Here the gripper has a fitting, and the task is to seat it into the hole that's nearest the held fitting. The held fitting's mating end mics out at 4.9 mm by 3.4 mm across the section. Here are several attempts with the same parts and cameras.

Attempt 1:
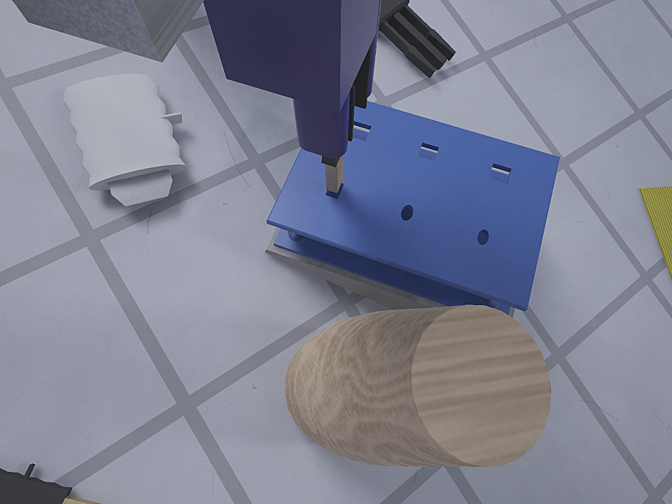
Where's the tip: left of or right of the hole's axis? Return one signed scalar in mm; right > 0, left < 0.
0
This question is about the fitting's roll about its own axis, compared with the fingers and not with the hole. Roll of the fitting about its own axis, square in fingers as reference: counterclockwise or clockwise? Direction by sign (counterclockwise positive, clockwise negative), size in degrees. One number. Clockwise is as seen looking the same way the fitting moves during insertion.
0
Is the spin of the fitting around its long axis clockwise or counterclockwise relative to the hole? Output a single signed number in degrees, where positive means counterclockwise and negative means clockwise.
0
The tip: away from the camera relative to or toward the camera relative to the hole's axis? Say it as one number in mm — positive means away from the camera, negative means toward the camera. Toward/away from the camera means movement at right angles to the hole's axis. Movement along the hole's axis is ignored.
0
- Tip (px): [334, 184]
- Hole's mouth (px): [334, 189]

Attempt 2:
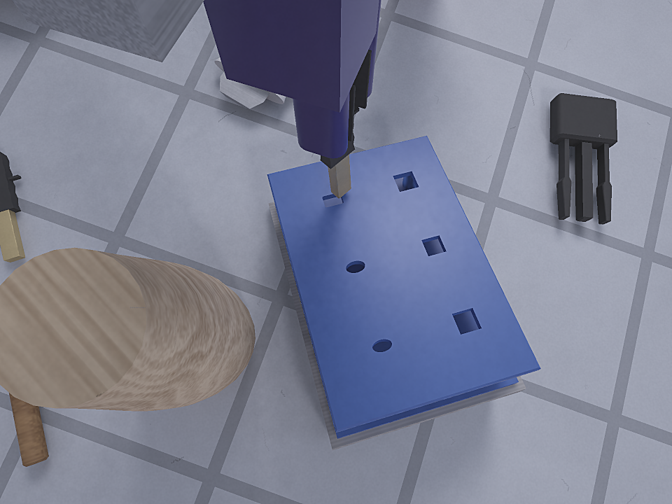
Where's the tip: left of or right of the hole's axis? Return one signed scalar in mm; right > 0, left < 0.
2
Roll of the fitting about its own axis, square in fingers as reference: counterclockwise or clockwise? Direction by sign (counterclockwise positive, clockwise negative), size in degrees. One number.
-26
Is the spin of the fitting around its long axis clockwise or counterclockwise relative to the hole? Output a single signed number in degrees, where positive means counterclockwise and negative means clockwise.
27
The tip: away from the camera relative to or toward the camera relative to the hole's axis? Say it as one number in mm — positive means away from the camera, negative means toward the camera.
2
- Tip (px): [341, 190]
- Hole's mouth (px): [332, 199]

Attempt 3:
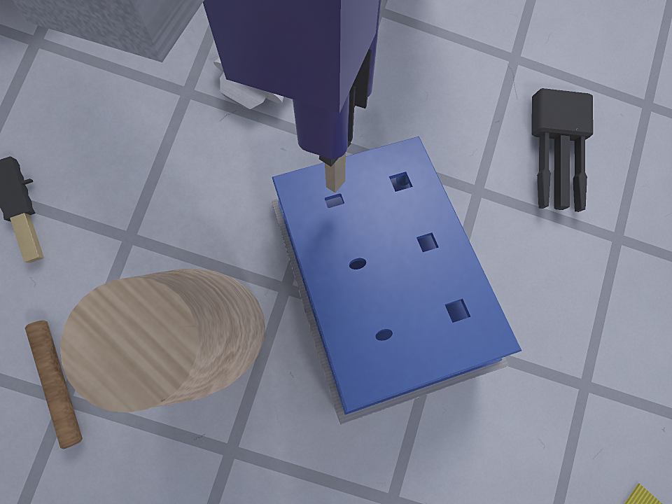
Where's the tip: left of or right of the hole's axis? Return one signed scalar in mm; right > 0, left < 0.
0
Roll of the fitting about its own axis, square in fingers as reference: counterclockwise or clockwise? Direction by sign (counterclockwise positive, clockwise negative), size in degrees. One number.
-16
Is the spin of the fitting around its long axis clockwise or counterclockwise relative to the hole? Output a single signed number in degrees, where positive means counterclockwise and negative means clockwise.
35
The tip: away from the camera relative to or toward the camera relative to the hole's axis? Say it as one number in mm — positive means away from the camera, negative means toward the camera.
-1
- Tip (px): [335, 184]
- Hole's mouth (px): [334, 200]

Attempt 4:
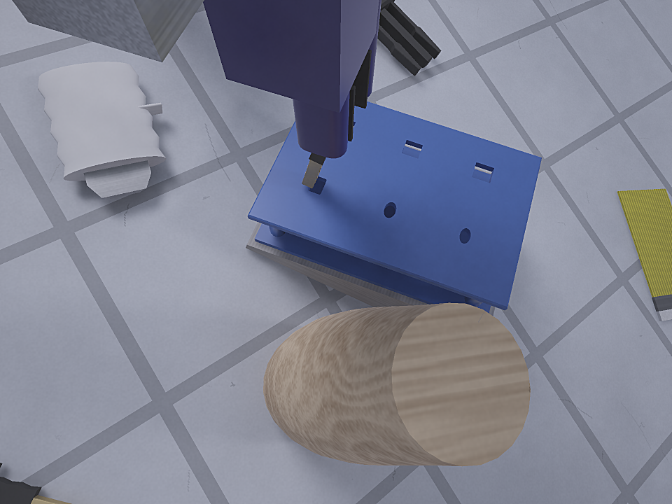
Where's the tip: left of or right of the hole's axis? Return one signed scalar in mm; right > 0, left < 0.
-2
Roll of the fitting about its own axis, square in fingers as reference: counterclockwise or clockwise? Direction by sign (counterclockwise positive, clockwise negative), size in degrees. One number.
0
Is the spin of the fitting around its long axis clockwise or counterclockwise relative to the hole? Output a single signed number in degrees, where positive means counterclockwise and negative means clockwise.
0
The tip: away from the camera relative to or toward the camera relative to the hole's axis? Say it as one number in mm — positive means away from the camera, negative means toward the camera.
1
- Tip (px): [309, 179]
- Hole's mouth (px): [317, 184]

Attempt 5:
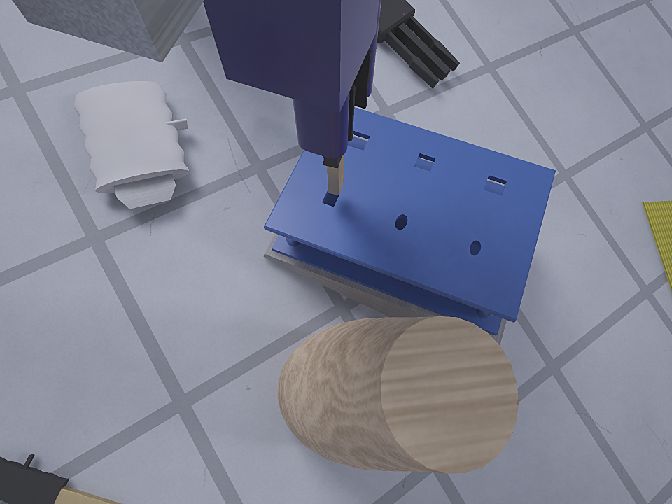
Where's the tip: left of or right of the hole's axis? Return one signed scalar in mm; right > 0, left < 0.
2
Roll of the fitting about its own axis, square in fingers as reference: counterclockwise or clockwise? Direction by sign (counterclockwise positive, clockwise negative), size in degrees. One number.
5
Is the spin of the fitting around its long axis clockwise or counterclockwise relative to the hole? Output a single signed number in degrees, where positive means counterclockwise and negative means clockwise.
7
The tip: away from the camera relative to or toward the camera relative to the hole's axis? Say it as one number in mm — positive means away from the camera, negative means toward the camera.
0
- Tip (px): [336, 187]
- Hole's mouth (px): [331, 197]
